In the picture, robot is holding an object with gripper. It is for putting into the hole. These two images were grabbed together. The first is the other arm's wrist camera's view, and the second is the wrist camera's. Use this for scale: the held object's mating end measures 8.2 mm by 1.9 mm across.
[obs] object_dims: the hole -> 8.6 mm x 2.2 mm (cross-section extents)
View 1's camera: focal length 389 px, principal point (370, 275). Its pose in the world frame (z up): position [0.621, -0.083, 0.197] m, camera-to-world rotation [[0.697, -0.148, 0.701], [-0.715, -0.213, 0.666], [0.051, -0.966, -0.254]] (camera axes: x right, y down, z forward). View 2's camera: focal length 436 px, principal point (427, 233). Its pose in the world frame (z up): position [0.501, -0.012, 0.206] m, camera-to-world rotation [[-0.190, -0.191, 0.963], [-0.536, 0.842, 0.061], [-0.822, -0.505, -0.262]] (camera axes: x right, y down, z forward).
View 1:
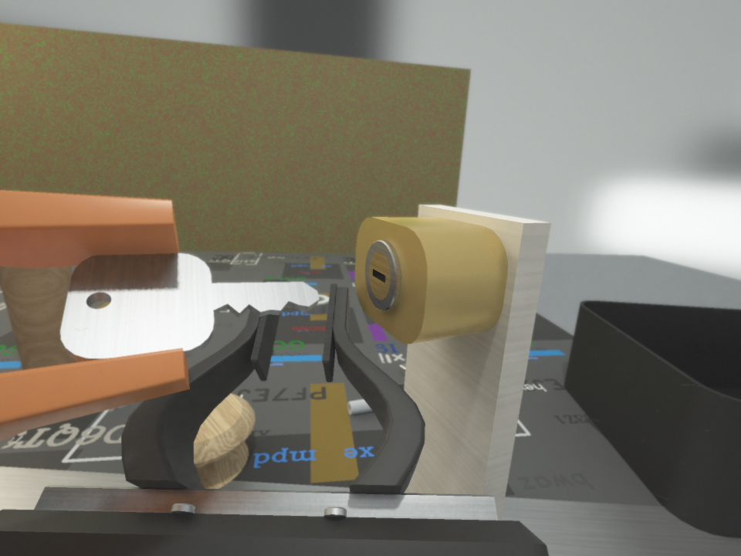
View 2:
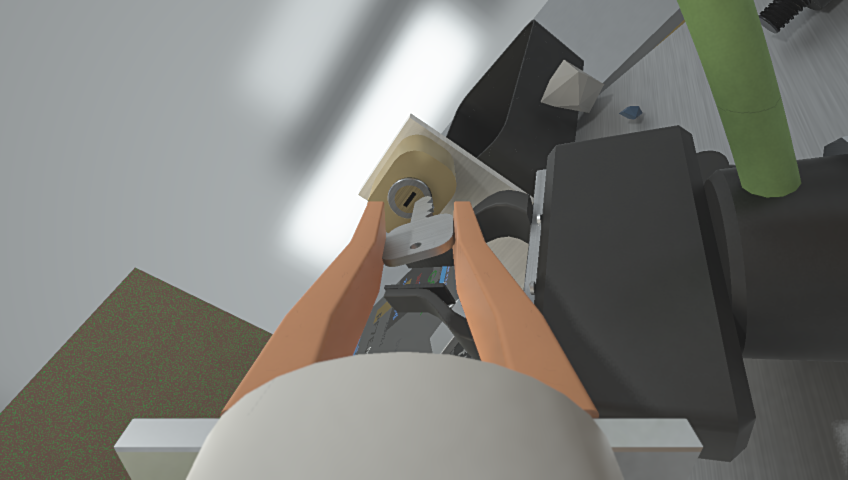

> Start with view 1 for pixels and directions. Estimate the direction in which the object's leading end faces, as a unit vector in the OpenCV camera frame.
[0.90, -0.01, 0.43]
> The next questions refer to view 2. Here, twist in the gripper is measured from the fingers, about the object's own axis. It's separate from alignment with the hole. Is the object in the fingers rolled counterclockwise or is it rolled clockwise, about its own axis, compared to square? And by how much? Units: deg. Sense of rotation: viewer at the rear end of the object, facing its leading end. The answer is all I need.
Counterclockwise, 19°
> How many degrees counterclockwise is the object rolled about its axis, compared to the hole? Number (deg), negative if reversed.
-36
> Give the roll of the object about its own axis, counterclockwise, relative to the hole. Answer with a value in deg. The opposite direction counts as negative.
-36
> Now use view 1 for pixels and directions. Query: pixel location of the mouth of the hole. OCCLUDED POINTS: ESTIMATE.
(379, 275)
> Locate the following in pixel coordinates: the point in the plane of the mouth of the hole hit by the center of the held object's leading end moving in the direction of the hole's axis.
(400, 290)
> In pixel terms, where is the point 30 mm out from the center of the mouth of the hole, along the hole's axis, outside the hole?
(276, 282)
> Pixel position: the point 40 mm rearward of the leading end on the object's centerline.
(121, 304)
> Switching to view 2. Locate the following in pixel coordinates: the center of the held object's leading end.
(425, 198)
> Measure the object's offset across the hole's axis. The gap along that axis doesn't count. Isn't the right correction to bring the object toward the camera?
No
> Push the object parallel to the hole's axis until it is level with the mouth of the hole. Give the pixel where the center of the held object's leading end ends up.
(426, 178)
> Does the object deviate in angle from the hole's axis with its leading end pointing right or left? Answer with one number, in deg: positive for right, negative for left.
+3
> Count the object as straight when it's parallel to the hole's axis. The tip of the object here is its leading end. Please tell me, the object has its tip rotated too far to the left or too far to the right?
Too far to the right.
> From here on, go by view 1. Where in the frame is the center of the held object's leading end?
(317, 297)
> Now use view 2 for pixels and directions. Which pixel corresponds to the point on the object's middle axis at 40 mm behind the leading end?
(418, 244)
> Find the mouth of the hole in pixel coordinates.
(409, 199)
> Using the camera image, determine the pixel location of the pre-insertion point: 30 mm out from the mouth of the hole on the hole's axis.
(405, 229)
